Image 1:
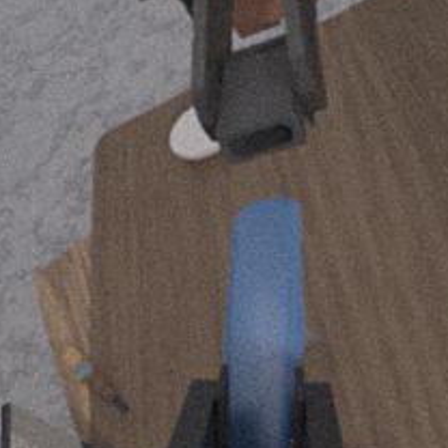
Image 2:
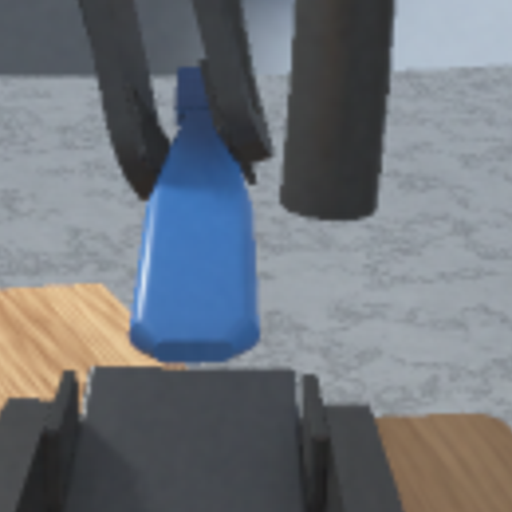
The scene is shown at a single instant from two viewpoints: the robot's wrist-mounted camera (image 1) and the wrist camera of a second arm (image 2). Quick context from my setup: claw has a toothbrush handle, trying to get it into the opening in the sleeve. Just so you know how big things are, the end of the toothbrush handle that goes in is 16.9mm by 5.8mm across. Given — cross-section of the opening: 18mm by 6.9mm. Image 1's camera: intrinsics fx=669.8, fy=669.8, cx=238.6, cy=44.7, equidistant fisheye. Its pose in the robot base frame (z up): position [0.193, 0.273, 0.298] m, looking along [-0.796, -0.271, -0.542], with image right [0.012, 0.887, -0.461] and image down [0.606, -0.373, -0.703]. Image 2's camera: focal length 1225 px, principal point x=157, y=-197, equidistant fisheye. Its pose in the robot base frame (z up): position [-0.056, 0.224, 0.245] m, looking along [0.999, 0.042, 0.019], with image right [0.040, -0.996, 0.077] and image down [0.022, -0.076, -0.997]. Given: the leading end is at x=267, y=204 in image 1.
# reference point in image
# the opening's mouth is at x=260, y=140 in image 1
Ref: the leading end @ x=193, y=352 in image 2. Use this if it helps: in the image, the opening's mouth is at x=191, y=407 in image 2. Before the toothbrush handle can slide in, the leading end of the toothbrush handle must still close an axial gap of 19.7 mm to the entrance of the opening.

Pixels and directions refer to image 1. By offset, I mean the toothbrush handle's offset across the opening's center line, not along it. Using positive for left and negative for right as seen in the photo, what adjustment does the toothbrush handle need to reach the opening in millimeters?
+2.1 mm
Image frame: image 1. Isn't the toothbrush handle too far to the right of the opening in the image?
Yes
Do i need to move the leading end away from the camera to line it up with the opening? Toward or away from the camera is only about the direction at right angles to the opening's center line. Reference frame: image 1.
no
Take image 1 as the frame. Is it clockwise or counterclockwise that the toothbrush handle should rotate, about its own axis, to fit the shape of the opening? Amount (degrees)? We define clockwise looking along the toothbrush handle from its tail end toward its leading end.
2° counterclockwise
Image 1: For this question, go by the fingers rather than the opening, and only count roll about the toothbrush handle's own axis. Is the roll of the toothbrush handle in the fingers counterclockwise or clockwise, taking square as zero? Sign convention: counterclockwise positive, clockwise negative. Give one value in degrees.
20
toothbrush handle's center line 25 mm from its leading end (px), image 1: x=265, y=282
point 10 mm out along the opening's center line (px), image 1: x=259, y=165
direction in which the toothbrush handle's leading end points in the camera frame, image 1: [0.05, -0.51, 0.86]
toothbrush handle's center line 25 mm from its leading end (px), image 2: x=197, y=262
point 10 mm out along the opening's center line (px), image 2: x=193, y=360
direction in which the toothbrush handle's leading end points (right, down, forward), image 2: [-0.05, 0.11, -0.99]
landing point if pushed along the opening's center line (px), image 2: x=188, y=441
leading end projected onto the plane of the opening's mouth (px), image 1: x=268, y=153
